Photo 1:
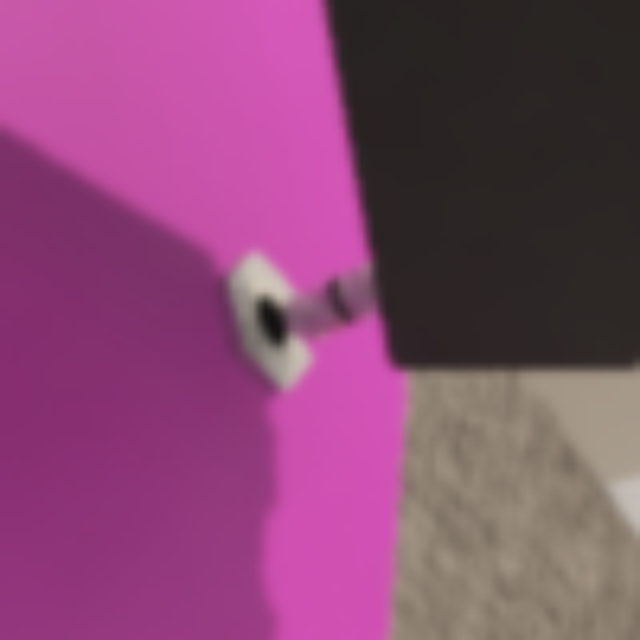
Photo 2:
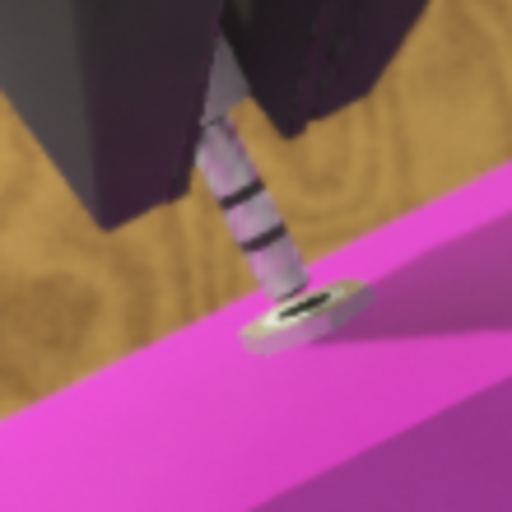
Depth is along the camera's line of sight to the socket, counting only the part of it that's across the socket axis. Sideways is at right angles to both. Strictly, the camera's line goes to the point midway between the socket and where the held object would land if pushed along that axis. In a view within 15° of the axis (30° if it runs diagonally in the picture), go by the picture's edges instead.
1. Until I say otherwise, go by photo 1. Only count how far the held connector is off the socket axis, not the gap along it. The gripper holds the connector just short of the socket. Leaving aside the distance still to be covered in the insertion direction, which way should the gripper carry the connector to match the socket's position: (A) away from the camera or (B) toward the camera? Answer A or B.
B
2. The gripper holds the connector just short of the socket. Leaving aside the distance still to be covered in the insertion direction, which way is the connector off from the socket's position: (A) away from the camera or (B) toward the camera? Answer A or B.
A
